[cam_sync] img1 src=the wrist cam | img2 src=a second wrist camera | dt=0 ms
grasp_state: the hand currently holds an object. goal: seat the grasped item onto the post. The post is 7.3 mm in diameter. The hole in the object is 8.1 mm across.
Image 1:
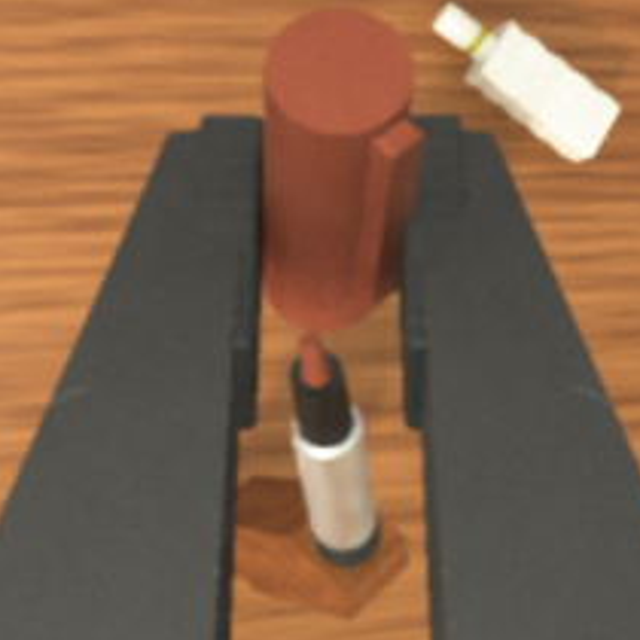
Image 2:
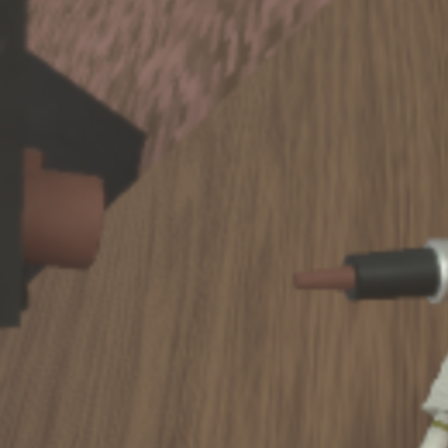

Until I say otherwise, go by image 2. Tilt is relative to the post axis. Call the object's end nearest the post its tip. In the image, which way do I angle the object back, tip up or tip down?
Tip up
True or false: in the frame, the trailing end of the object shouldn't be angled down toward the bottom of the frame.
False
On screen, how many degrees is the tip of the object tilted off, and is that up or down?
10°, down
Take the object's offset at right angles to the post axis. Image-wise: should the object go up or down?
Down
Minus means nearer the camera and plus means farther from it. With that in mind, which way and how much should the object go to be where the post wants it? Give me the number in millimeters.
+6.3 mm
